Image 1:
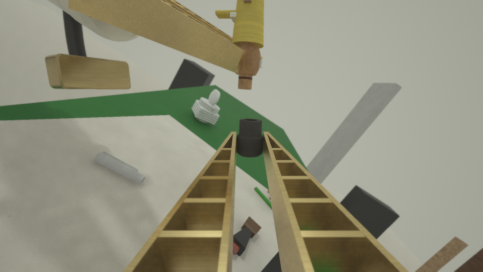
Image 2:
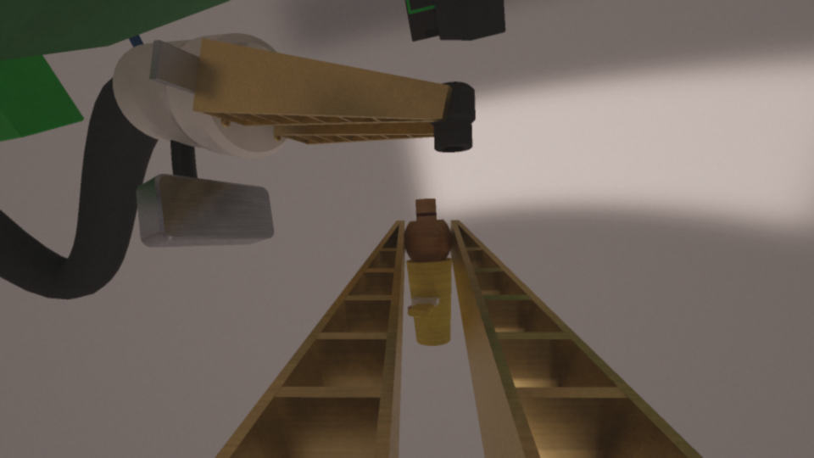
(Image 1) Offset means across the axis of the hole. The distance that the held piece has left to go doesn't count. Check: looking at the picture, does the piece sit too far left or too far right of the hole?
Too far left

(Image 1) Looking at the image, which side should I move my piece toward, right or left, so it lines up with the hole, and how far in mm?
Right, 4.8 mm

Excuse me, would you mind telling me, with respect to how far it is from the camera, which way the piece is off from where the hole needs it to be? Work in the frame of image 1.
Too near the camera
